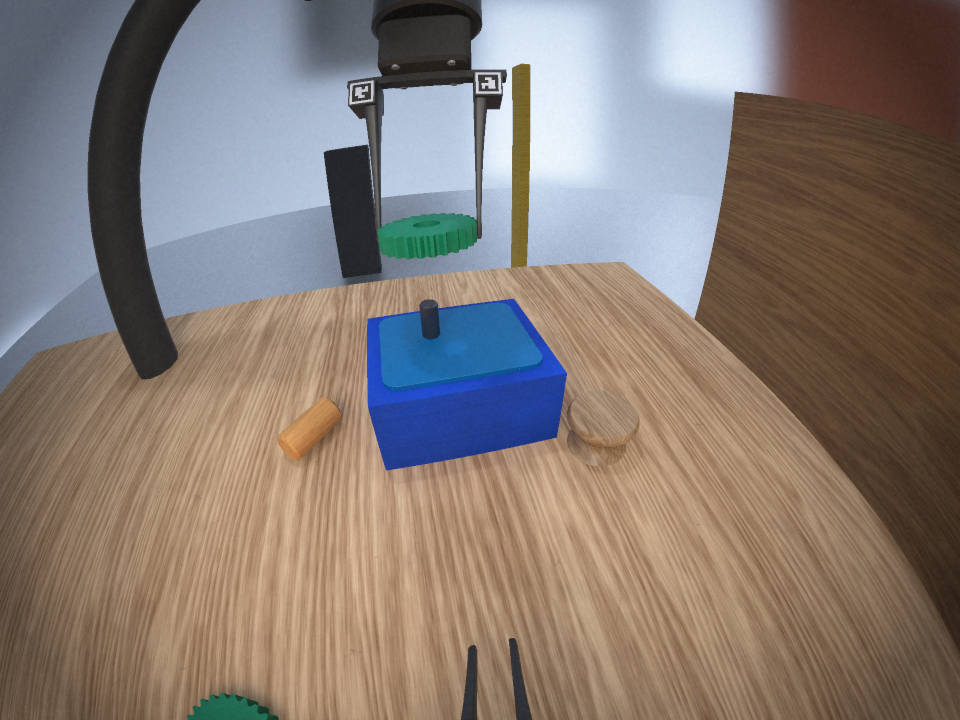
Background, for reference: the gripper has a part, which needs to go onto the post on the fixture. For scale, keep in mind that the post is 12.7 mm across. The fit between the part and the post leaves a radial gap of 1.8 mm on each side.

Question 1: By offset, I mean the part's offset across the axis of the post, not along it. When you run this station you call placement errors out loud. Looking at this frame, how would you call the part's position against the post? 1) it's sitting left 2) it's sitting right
2
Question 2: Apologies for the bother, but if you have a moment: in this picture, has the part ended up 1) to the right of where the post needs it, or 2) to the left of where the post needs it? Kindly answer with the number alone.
1
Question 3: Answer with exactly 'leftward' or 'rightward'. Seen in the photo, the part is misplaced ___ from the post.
rightward
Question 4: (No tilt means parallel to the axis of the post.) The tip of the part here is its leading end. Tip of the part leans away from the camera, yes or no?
No
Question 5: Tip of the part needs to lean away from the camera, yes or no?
Yes
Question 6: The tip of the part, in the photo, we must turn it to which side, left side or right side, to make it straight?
left
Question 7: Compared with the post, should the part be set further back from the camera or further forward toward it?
Further back
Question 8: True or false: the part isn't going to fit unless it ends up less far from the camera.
False
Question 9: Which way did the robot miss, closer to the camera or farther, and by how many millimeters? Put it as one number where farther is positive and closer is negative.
-6.8 mm
